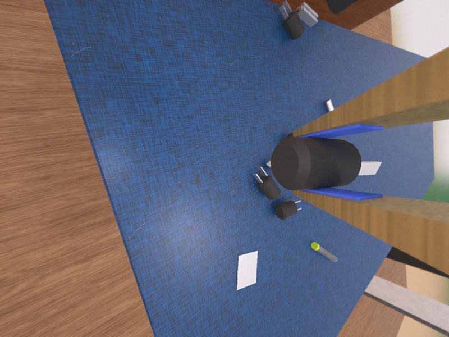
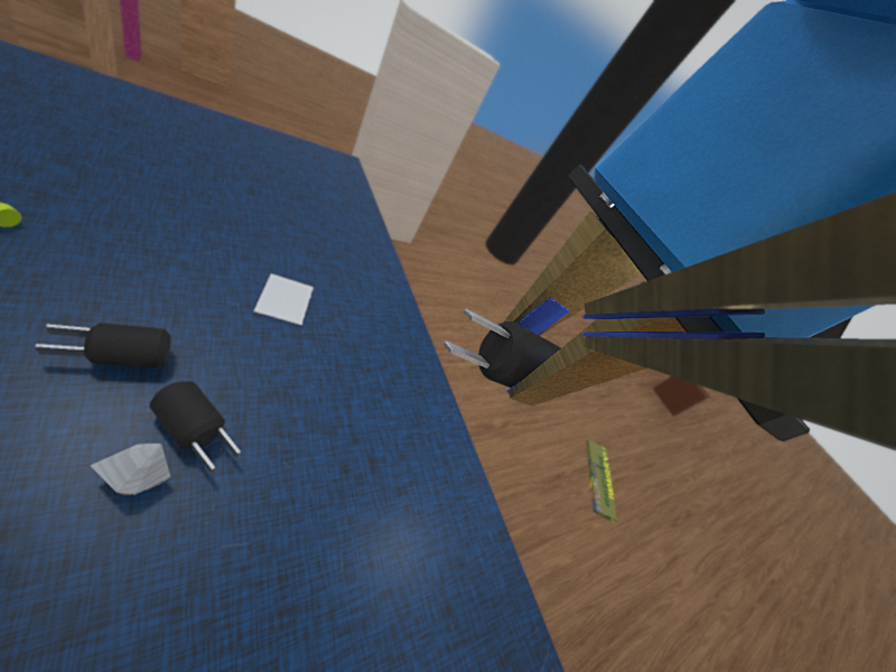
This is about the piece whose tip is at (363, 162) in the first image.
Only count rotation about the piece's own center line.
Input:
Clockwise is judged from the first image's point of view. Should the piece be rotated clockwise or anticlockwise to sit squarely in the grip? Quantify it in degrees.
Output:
anticlockwise, 24 deg
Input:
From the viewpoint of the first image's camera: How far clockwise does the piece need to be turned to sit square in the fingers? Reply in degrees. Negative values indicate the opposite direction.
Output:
-24
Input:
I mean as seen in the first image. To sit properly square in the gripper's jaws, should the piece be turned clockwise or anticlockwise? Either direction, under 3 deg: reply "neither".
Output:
anticlockwise
